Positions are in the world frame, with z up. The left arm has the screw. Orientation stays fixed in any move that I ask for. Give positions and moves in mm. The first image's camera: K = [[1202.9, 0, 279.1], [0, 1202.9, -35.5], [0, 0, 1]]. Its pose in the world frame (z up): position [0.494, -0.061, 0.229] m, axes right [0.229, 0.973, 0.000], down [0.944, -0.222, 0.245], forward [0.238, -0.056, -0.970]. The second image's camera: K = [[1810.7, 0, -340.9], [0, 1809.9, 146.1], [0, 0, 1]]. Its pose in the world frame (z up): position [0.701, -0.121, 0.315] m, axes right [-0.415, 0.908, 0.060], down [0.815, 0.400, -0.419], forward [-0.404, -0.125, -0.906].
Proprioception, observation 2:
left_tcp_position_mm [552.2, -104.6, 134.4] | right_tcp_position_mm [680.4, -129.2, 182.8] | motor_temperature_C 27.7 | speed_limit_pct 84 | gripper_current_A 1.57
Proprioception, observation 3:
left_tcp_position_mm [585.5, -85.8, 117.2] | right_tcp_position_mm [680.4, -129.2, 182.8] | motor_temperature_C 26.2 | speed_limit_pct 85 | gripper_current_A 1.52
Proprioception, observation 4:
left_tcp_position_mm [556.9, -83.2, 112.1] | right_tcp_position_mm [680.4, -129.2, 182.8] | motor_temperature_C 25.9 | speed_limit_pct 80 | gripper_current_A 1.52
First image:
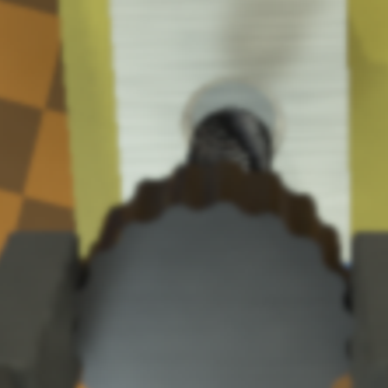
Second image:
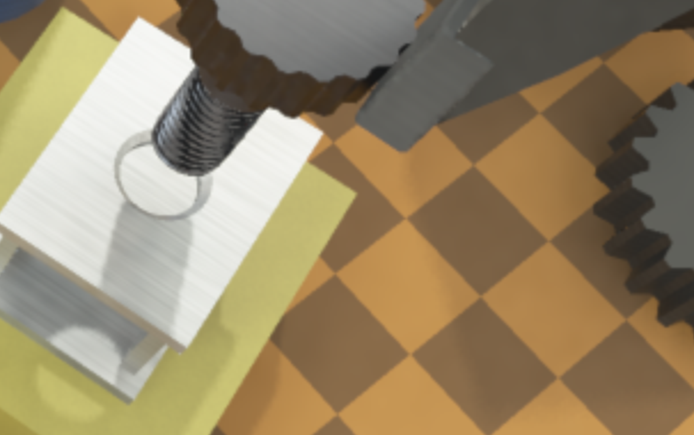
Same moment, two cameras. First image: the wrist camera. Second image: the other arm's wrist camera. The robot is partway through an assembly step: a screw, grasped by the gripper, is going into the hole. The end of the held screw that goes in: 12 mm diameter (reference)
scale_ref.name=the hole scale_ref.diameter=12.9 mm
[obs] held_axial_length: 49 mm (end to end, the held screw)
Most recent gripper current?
1.52 A
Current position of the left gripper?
[556.9, -83.2, 112.1]
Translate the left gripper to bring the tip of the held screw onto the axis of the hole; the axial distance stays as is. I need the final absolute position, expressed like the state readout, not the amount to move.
[558.1, -83.6, 112.1]
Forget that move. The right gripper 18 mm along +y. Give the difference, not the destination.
[0.0, 18.0, 0.0]
